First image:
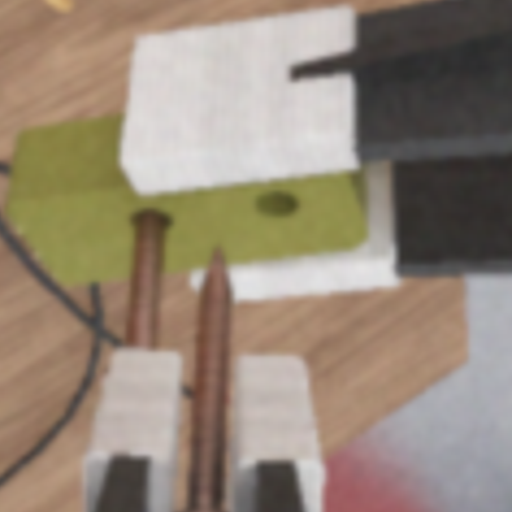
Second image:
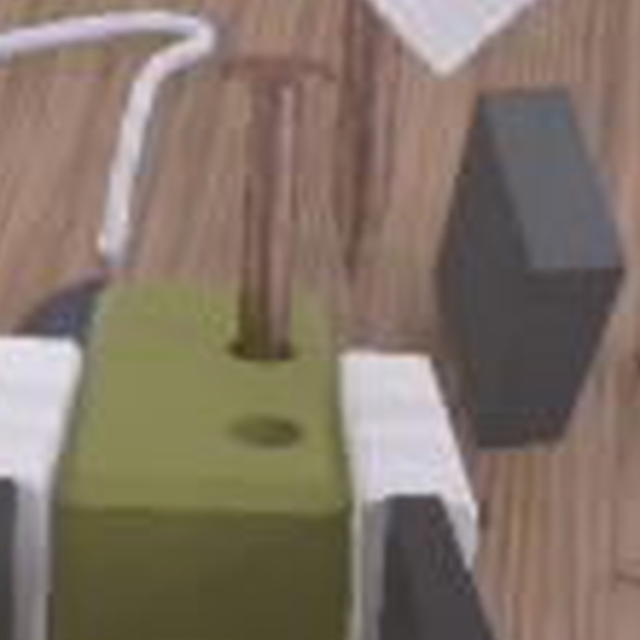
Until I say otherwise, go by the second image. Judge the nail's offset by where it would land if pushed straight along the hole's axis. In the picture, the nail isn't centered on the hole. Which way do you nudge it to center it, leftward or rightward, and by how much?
Leftward, 6.8 mm

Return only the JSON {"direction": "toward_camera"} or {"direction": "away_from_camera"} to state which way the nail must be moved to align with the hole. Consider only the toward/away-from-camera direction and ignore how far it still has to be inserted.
{"direction": "toward_camera"}

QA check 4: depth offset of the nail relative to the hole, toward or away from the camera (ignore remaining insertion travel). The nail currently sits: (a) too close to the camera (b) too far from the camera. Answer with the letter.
b
